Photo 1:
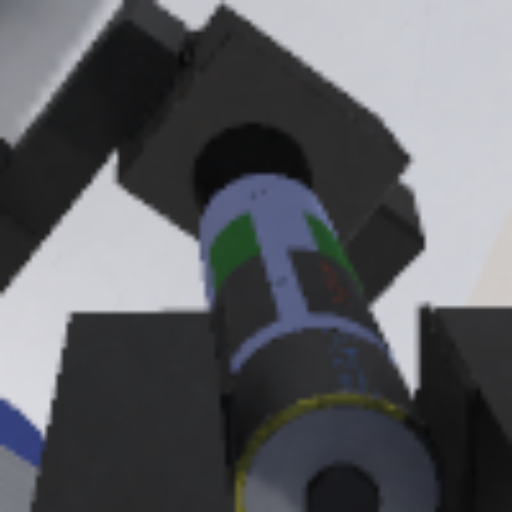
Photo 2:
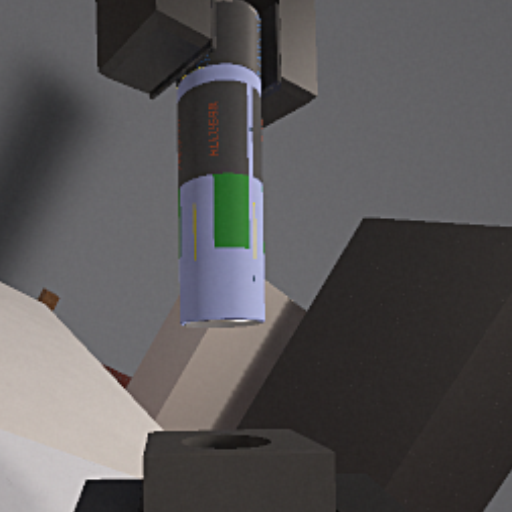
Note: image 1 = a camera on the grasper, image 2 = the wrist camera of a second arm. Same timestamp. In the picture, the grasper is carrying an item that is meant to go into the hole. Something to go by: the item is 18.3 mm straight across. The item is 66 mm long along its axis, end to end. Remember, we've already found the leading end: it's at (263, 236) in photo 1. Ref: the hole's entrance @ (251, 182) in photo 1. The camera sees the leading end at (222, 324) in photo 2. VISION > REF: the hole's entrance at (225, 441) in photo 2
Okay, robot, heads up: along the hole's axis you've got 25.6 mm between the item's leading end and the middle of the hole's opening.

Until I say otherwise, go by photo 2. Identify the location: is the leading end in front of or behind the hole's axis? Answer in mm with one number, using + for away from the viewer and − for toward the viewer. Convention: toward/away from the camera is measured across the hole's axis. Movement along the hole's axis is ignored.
-0.3

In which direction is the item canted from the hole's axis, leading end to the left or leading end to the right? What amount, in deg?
0 degrees
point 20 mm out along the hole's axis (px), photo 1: (262, 222)
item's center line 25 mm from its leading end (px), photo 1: (284, 308)
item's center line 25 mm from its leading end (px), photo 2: (220, 210)
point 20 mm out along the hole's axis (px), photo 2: (223, 350)
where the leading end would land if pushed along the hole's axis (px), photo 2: (224, 441)
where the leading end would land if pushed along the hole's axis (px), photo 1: (249, 182)
